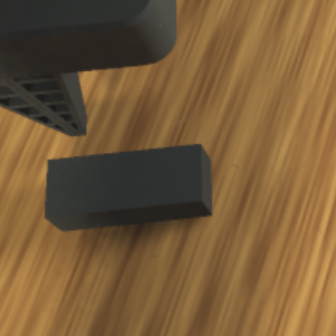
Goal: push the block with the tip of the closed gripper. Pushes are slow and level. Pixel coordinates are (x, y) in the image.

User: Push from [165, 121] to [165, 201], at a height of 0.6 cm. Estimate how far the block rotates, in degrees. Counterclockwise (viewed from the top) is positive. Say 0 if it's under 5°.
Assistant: -35
